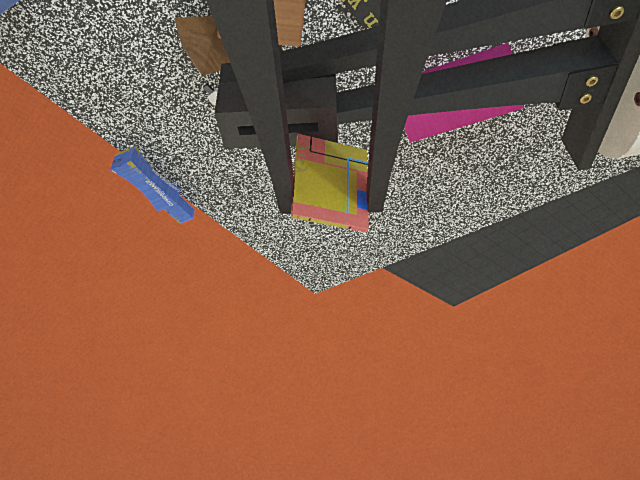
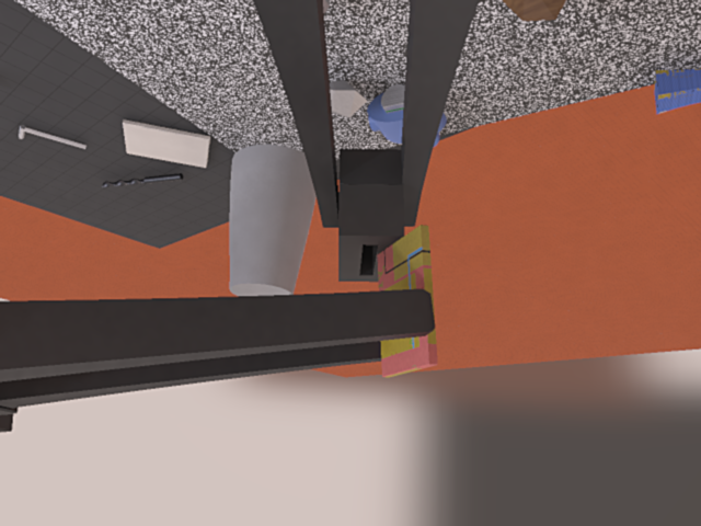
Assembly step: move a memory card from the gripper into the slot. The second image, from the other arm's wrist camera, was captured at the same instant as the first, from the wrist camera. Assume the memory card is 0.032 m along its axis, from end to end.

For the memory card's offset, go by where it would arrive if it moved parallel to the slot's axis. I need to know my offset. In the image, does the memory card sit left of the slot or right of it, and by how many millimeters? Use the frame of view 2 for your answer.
Right of it, 8.6 mm

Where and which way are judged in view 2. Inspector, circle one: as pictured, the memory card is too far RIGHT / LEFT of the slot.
Right

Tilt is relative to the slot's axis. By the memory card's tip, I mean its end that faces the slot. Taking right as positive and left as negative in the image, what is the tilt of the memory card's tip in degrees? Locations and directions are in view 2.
-1.8°

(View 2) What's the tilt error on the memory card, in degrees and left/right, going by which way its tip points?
1.8° left

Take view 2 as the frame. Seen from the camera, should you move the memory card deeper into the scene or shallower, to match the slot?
Deeper

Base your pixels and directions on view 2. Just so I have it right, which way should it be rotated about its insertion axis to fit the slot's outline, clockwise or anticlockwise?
Anticlockwise

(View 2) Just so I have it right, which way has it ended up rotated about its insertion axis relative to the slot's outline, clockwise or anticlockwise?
Clockwise

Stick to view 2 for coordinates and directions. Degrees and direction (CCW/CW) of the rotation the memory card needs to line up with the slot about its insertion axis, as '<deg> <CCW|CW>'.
21.0 CCW

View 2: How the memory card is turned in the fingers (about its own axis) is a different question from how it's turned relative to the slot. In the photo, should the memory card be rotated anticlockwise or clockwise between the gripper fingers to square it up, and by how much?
It should be rotated 18.9° anticlockwise between the fingers.

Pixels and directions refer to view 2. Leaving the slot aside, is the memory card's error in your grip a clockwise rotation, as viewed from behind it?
Yes

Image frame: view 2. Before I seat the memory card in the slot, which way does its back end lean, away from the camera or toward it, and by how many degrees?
Away from the camera, by 2.3 degrees.

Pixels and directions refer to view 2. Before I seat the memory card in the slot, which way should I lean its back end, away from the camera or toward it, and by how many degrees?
Toward the camera, by 2.3 degrees.

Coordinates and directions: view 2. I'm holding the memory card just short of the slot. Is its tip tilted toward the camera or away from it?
Toward the camera.
